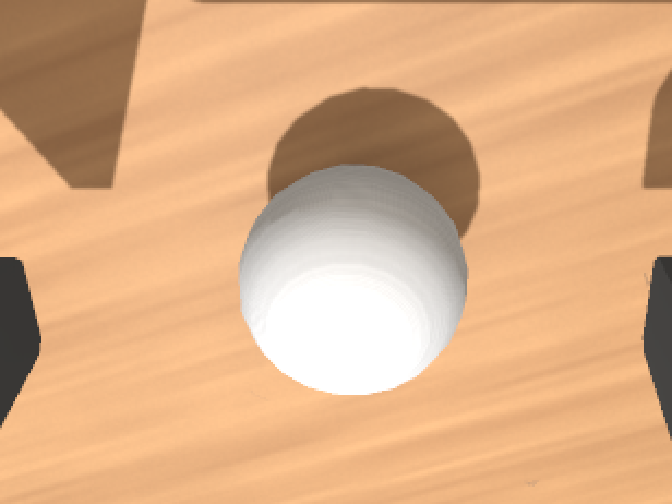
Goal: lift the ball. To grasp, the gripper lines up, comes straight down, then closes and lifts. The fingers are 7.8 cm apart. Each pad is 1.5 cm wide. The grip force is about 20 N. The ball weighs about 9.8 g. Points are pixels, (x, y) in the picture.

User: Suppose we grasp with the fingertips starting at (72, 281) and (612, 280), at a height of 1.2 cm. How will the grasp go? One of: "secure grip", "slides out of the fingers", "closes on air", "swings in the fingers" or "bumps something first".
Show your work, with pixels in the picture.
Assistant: Way in: clear.
The fingers overlap it by 2.0 cm from their tips.
Width at the pads: 3.0 cm
Once gripped, the pads press on it head-on.
Weight: about 9.8 g
Center of mass: (354, 278), 0.3 cm horizontally from the middle of where it's gripped
The pads can hold that.
Answer: secure grip
